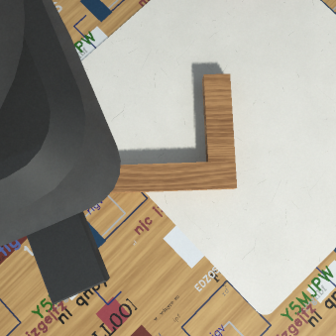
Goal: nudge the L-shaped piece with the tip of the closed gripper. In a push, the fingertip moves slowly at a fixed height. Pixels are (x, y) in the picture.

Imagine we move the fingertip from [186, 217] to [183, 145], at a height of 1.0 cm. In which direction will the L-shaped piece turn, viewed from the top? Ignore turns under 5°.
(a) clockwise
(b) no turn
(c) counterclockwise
b
